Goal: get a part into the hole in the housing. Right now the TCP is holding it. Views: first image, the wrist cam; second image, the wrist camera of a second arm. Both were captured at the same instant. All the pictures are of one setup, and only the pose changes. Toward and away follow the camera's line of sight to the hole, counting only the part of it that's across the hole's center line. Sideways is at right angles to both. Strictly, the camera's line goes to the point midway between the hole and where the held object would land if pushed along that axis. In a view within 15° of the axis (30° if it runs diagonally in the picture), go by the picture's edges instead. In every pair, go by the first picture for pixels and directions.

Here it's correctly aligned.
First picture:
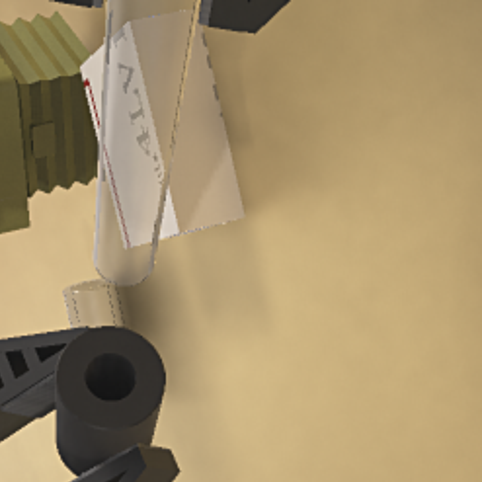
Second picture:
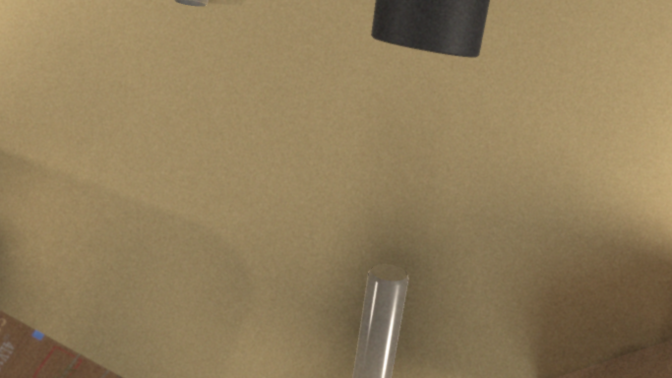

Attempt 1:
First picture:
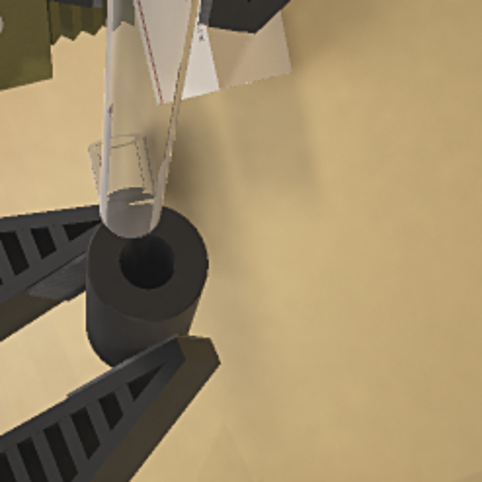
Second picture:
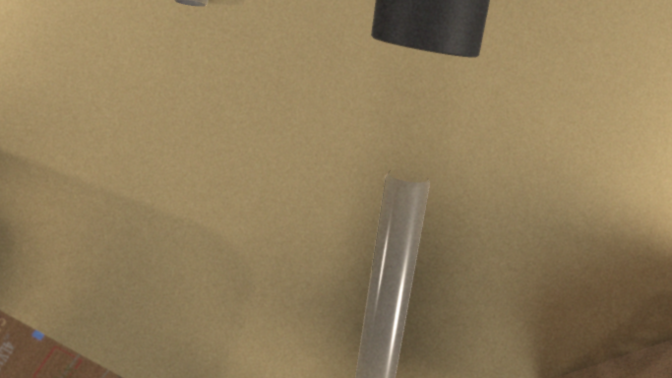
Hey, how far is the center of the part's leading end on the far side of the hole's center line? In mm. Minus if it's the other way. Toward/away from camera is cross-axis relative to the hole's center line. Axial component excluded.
-1.3
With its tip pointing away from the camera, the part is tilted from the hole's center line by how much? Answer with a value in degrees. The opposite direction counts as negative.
0.0
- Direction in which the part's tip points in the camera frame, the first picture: [-0.09, 0.10, 0.99]
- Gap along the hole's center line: 25.7 mm

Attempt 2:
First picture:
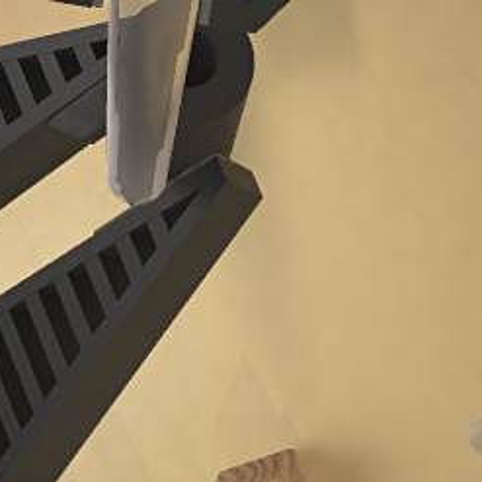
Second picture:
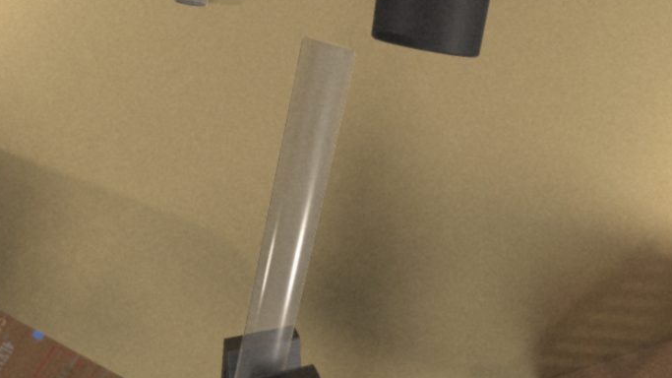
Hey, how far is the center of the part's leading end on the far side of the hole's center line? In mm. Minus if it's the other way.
-21.7
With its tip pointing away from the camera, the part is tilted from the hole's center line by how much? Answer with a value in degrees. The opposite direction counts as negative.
6.5
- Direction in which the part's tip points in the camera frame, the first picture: [-0.08, 0.01, 1.00]
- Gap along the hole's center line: 1.2 mm

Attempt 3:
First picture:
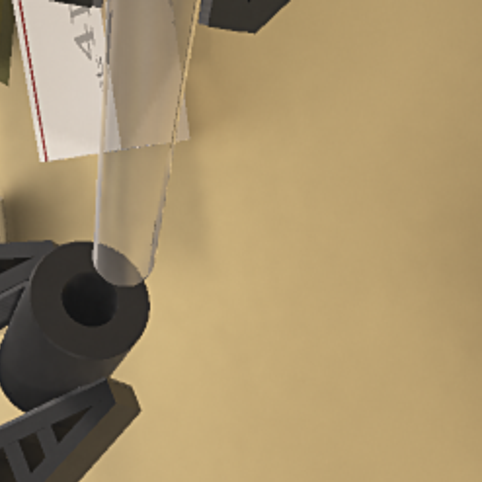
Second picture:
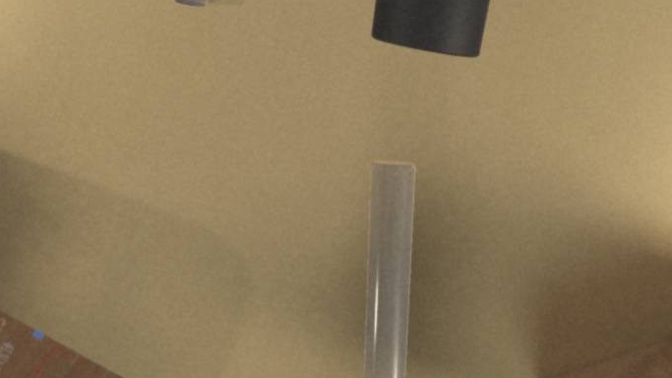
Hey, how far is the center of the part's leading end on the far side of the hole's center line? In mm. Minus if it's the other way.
-2.6
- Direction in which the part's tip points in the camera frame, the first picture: [-0.10, 0.23, 0.97]
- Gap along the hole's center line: 24.3 mm
